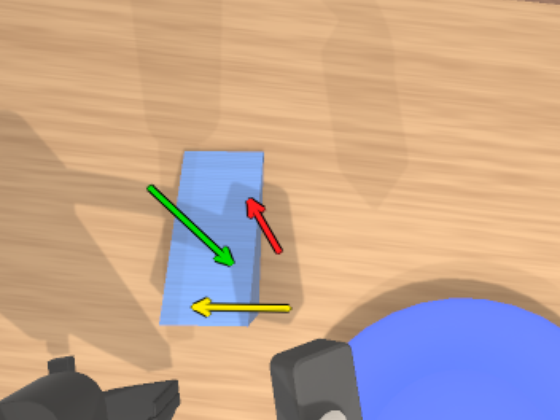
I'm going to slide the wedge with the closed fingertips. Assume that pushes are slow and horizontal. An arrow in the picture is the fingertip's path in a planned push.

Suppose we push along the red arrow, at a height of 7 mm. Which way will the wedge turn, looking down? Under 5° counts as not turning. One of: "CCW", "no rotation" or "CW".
CCW
